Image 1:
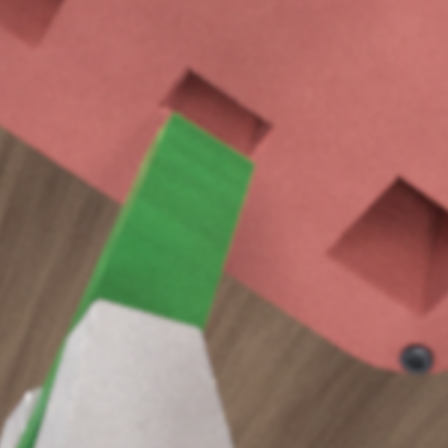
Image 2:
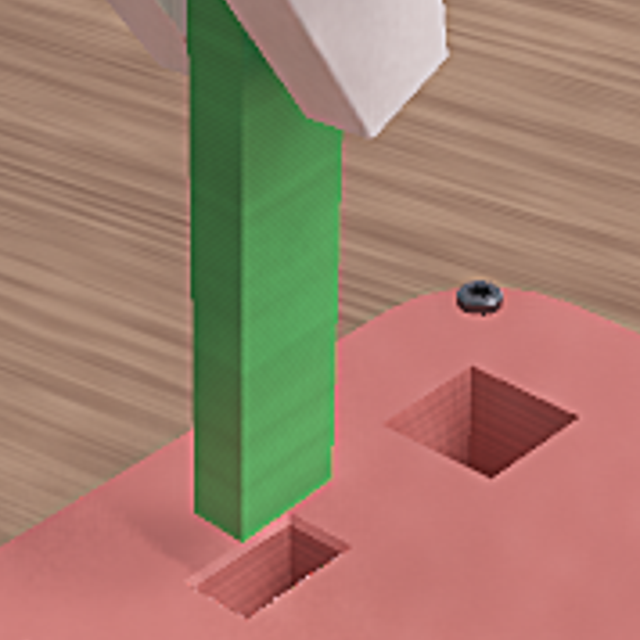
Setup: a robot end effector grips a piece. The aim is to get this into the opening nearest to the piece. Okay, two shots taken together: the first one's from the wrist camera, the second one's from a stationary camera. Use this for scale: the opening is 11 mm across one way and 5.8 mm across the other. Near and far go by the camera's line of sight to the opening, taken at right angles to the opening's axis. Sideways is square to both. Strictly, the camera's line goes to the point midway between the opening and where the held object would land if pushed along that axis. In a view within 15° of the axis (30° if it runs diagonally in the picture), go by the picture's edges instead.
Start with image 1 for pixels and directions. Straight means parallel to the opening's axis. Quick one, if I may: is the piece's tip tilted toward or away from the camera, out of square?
Away
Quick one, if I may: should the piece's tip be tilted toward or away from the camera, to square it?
Toward
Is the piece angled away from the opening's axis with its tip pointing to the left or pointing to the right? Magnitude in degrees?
3 deg left
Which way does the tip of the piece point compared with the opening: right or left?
Left
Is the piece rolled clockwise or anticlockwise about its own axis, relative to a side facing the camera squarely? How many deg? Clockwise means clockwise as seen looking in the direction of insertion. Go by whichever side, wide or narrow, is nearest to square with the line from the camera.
13 deg clockwise
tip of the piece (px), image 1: [202, 154]
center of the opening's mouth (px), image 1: [217, 119]
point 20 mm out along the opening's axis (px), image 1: [164, 226]
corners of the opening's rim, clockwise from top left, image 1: [188, 71], [272, 129], [244, 164], [162, 108]
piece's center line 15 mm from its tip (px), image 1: [172, 235]
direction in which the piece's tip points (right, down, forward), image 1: [0.22, -0.66, 0.71]
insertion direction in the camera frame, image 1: [0.29, -0.69, 0.67]
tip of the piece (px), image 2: [264, 496]
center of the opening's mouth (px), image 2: [268, 564]
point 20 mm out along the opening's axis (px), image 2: [261, 352]
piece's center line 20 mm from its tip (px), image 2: [265, 287]
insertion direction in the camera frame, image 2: [0.00, 0.83, 0.56]
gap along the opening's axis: 7 mm
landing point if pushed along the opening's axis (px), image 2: [266, 565]
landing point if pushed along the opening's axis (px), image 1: [219, 120]
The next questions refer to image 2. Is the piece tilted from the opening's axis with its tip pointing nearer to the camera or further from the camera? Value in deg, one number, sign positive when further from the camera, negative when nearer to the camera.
5
